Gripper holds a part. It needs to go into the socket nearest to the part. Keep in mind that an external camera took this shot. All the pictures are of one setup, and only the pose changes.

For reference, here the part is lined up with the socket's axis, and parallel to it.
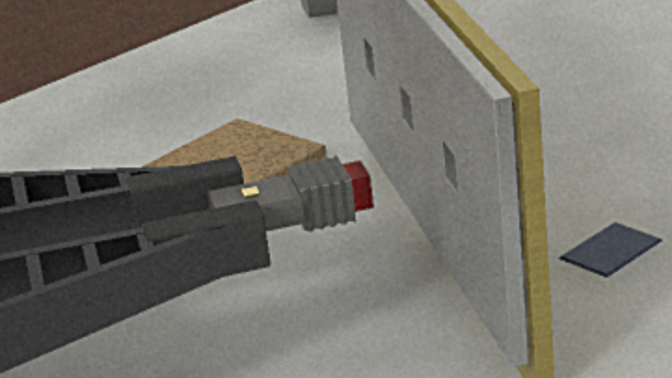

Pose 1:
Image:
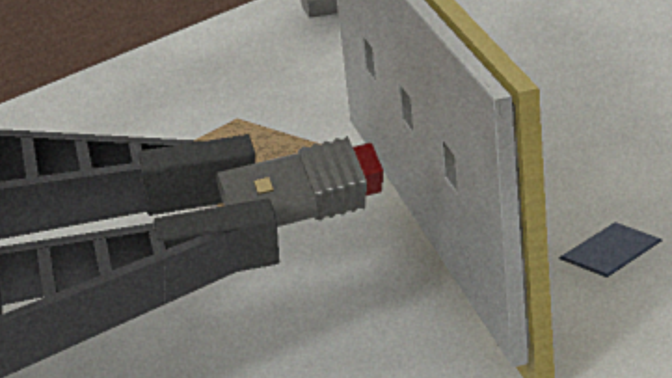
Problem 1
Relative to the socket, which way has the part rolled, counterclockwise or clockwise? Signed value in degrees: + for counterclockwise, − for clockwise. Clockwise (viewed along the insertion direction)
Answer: -29
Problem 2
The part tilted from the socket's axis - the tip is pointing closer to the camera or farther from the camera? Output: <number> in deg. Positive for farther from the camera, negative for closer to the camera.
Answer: 1
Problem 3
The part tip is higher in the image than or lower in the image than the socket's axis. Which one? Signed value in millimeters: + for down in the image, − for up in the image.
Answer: -4
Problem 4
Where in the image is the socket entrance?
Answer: (449, 166)
